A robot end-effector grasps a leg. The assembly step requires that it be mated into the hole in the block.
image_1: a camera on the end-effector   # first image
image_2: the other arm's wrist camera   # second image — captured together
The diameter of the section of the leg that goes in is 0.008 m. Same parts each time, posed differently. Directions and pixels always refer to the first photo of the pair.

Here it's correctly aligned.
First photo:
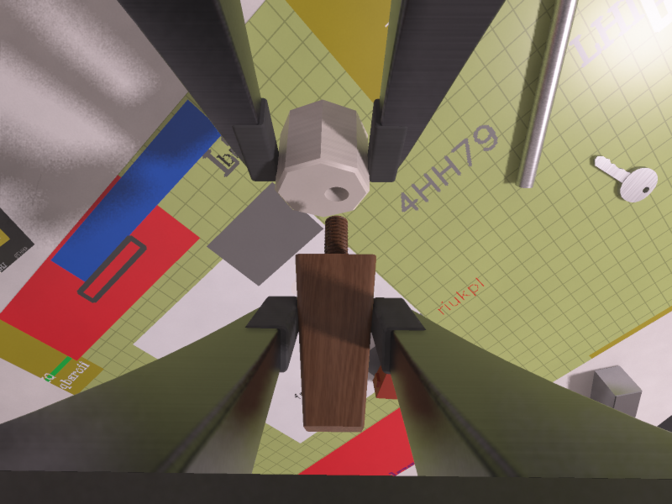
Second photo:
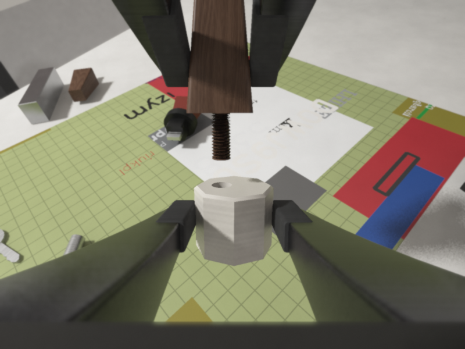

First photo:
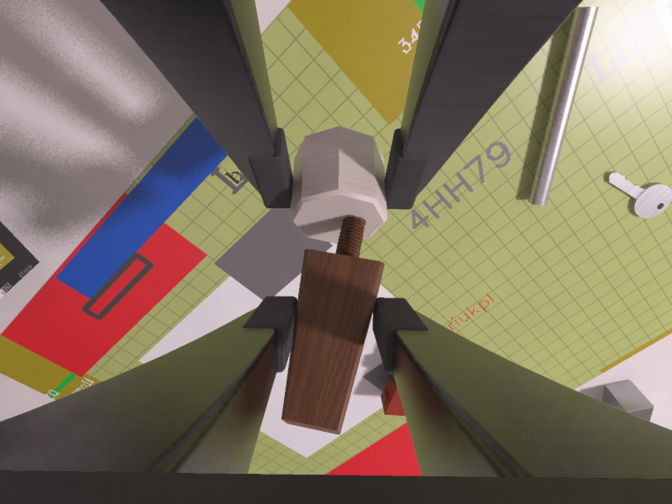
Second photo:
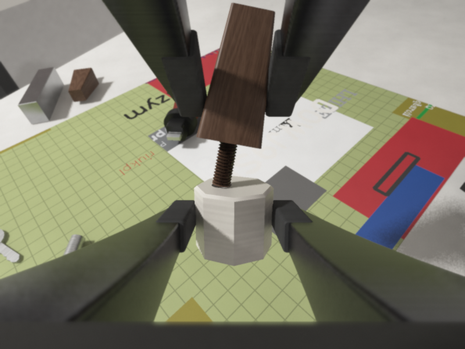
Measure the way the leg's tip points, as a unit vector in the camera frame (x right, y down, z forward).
[0.19, -0.87, 0.45]

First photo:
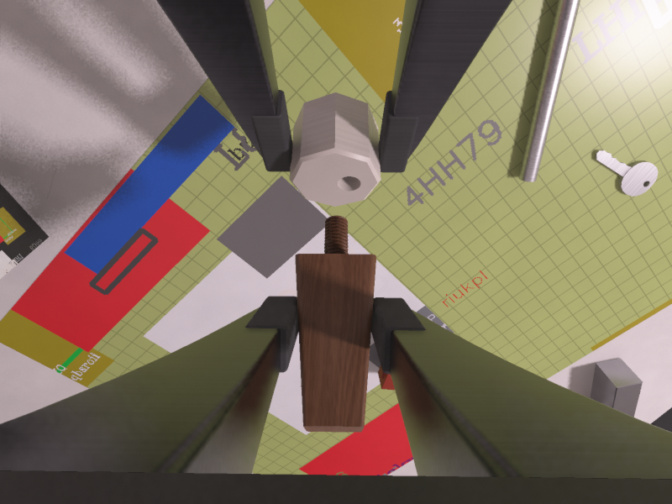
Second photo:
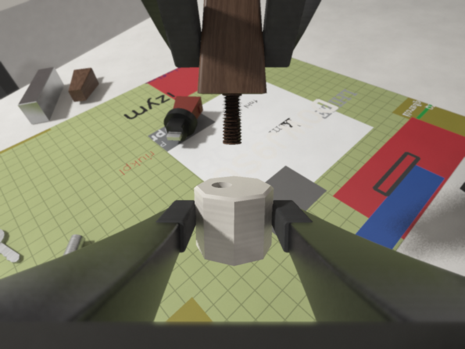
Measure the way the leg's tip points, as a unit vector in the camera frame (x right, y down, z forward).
[0.01, -0.88, 0.48]
